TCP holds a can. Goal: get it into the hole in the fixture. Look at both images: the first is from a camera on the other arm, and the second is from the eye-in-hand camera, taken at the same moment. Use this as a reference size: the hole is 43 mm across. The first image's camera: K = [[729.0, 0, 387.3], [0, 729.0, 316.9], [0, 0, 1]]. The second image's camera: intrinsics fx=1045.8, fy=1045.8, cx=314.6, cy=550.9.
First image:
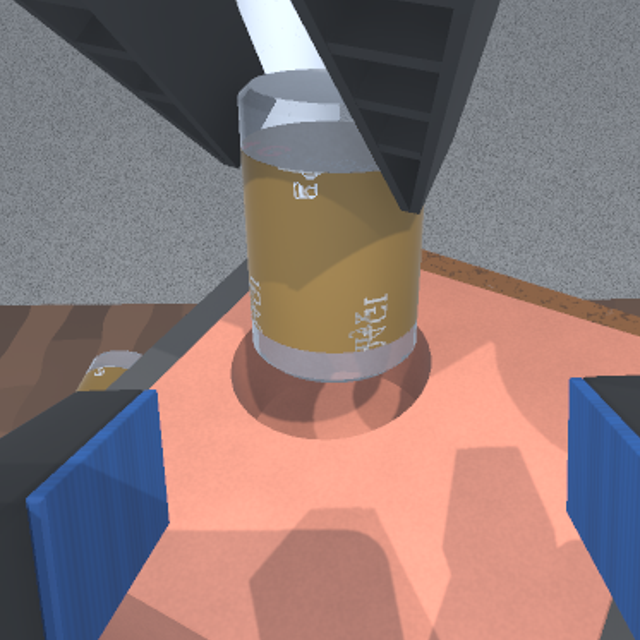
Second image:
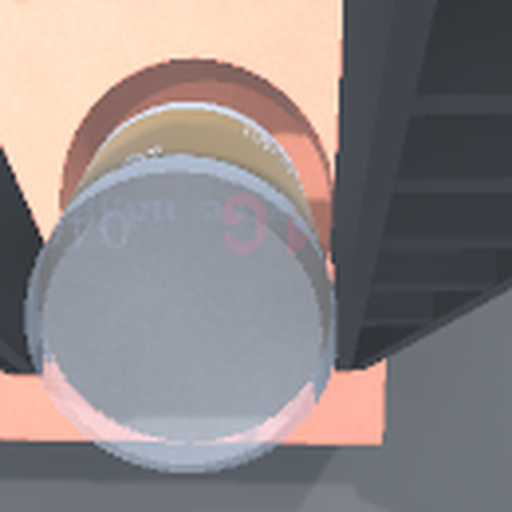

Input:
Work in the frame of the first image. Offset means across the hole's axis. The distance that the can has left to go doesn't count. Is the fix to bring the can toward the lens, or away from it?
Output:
Toward the lens, 1.3 mm.
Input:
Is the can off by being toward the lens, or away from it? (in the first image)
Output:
Away from the lens, 1.3 mm.
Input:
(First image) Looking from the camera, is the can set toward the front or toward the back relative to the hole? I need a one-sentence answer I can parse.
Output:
It is set toward the back.
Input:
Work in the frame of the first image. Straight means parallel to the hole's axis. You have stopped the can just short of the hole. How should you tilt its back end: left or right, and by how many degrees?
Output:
Left, 5°
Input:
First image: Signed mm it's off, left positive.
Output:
-1.2 mm
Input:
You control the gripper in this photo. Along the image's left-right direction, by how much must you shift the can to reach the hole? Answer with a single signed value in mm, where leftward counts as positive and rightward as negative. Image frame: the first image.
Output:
+1.2 mm
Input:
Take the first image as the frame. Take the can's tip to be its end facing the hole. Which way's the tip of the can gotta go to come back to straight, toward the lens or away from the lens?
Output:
Away
